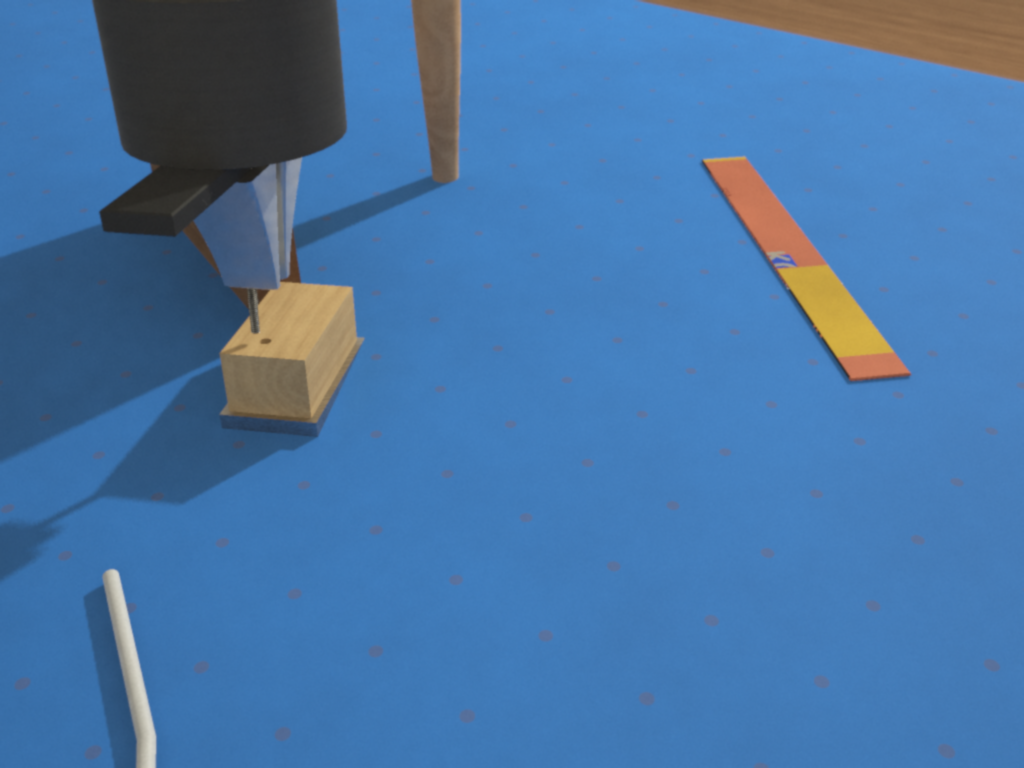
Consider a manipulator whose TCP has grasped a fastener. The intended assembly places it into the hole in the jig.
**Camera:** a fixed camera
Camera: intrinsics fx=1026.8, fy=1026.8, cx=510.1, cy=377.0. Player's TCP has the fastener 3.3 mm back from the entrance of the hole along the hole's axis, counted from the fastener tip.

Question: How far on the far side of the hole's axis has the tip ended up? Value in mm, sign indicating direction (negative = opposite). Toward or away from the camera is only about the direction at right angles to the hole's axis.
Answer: 1

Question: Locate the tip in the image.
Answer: (255, 332)

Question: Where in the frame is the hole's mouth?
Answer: (265, 341)

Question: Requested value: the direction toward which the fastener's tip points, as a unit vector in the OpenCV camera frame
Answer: [-0.05, 0.86, 0.51]

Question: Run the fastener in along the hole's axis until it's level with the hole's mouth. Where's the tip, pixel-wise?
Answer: (256, 340)
